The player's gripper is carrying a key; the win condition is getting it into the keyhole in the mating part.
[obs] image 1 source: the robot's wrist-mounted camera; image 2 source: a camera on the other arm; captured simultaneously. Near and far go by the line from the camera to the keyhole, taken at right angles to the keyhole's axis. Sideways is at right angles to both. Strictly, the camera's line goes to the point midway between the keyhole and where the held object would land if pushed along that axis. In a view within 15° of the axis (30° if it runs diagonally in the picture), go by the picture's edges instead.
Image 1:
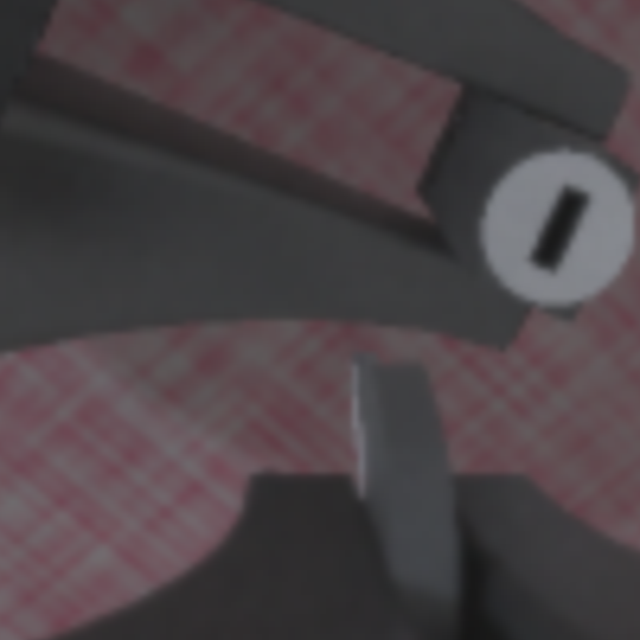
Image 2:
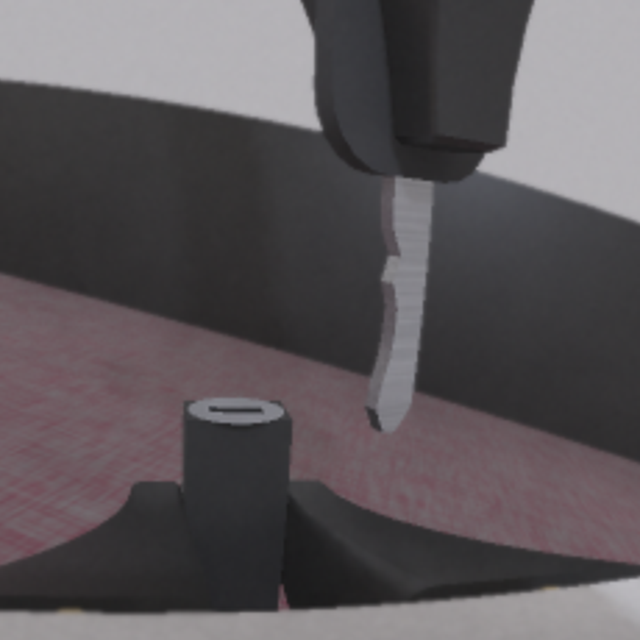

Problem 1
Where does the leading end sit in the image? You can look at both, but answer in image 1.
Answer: [363, 371]

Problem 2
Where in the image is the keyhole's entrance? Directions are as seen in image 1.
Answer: [559, 228]

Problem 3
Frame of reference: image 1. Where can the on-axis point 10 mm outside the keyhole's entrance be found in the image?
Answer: [588, 259]

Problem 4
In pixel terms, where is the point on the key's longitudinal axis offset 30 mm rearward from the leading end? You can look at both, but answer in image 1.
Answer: [390, 527]

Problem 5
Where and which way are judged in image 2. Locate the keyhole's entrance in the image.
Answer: [236, 410]

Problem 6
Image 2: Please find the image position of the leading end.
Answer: [383, 430]

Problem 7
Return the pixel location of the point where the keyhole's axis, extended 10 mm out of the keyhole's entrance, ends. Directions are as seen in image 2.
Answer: [238, 332]

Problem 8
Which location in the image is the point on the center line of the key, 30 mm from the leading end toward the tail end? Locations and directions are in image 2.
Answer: [408, 172]

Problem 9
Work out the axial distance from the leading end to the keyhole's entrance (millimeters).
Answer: 0 mm

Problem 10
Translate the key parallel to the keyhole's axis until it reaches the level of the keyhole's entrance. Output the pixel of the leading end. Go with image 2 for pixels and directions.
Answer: [383, 431]

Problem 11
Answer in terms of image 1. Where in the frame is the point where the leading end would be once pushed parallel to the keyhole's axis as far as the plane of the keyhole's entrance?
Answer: [363, 371]

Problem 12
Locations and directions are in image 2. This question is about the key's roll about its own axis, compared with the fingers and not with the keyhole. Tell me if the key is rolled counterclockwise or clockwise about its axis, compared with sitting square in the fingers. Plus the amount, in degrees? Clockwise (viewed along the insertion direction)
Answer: Counterclockwise, 4 degrees

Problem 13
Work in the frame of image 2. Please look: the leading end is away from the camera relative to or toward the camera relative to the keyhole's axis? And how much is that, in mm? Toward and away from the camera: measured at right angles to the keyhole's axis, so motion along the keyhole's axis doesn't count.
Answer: Toward, 5 mm

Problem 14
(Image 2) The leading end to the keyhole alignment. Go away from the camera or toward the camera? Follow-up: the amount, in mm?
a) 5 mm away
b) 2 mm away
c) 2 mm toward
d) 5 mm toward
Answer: a

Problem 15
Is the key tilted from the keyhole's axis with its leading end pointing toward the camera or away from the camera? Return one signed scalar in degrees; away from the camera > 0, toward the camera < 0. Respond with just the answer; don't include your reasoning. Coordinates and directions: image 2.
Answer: 1

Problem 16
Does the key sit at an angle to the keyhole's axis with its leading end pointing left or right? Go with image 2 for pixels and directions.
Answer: Left

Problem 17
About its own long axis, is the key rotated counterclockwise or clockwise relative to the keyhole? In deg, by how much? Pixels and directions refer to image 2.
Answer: Counterclockwise, 26 degrees

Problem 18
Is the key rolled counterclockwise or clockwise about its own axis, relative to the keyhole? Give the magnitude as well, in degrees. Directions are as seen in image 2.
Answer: Counterclockwise, 26 degrees

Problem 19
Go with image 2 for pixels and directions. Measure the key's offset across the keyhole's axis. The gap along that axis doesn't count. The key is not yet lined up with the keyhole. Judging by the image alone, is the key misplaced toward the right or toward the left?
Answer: Toward the right

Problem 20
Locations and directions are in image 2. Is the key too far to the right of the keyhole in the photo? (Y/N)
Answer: Y

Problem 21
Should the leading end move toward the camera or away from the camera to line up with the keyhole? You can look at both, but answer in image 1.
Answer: Toward
